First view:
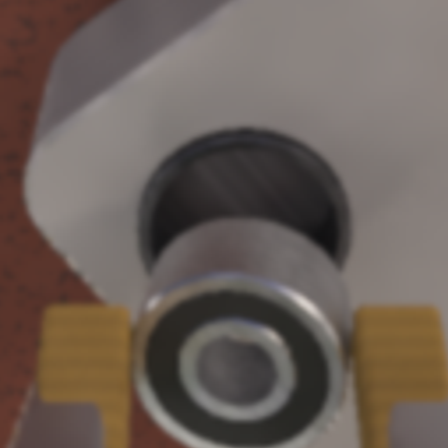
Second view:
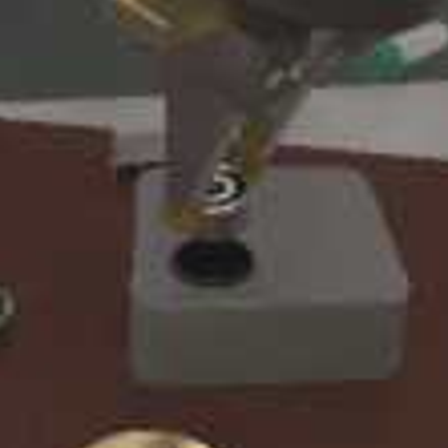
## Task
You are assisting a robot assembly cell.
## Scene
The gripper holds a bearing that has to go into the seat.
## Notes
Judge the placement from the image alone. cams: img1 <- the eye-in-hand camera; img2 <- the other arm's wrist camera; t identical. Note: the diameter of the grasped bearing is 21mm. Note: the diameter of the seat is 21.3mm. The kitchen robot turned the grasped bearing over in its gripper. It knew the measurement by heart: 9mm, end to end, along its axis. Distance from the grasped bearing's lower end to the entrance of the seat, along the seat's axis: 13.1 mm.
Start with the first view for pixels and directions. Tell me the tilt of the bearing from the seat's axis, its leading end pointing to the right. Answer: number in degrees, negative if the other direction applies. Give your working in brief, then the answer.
Leading end at (249, 309)
10 mm back along its center line: (235, 375)
If it were straight, that would be at (252, 375)
The difference has a component of 17.2 px to the left
At about 10.58 px/mm, that's 17.2 / 10.58 = 1.6 mm
Its back end leans asin(1.6 / 10) = 9° that way, so its leading end points to the right
=> 9
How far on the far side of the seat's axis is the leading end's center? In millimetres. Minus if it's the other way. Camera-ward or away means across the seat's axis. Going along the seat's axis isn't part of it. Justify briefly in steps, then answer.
The first view: leading end at (249, 309), seat at (244, 235)
The second view: leading end at (215, 215), seat at (213, 257)
Let g be the gap along the axis, d the offset away from the first view's camera, and s the offset to the right in the first view
s ≈ 0.1 mm
In the first view it looks 7.2 mm out along the axis: 0.54 g + 0.84 d = 7.2
In the second view it looks 11.1 mm out along the axis: 0.84 g - 0.28 d + 0.46 s = 11.1
Solving: g = 13.2 mm, d = 0.1 mm
=> 0.1
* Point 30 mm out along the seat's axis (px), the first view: (254, 427)
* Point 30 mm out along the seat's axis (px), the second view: (217, 160)
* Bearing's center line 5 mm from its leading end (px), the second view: (214, 201)
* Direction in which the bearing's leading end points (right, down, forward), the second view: [-0.01, 0.83, 0.55]
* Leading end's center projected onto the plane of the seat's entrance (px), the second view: (213, 257)
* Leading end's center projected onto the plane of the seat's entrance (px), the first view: (245, 235)
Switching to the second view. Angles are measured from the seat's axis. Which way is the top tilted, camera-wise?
Toward the camera.
